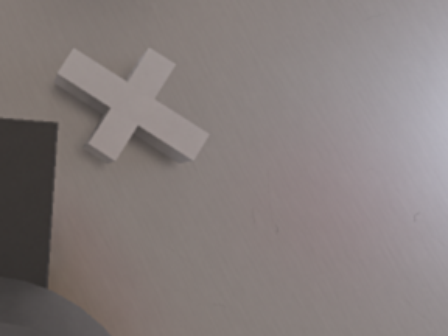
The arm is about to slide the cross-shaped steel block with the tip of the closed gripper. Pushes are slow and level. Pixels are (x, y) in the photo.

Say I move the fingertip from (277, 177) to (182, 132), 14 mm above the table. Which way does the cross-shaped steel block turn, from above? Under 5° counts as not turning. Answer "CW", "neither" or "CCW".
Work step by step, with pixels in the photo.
In the photo, it goes mostly left.
The center of mass is at (127, 107).
The push's line passes through the center of mass.
Pushing left, through the center of mass, slides it with almost no turn.
Answer: neither
